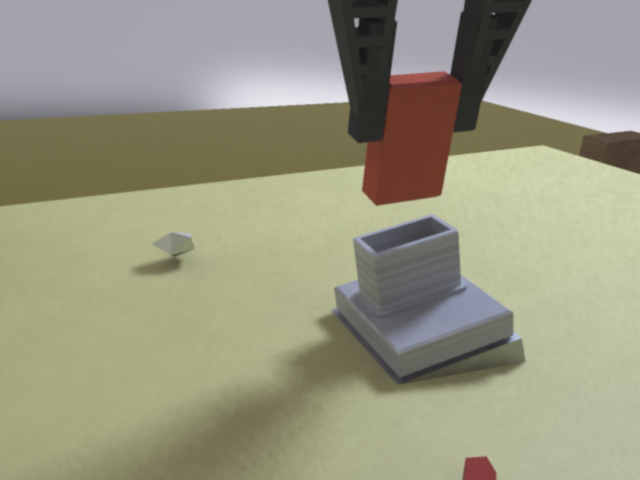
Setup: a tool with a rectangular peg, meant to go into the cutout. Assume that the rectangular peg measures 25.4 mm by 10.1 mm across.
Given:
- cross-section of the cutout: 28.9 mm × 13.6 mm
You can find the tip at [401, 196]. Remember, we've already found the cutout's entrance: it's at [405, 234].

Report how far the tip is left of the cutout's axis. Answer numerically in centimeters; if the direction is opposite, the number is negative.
0.0
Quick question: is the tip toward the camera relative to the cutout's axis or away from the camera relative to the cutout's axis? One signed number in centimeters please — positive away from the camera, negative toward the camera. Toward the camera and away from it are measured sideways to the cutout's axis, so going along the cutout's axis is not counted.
-0.1
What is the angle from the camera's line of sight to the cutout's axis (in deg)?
64°
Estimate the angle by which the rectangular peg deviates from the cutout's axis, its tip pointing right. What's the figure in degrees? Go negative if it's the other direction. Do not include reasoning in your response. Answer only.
-12
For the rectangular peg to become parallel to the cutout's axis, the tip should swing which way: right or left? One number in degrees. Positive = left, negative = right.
-12
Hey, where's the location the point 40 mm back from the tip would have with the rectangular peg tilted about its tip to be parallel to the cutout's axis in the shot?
[391, 79]
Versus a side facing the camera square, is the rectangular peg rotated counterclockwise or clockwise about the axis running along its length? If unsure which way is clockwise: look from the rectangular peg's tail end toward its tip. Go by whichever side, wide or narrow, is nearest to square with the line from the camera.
Counterclockwise
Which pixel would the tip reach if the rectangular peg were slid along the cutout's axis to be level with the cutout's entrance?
[404, 235]
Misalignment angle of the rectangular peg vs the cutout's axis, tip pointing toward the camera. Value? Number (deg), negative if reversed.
-6
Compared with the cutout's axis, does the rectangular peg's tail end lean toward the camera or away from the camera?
Toward
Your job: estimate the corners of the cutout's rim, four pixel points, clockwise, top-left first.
[359, 238], [431, 216], [451, 229], [377, 252]
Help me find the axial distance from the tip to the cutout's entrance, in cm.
1.5 cm
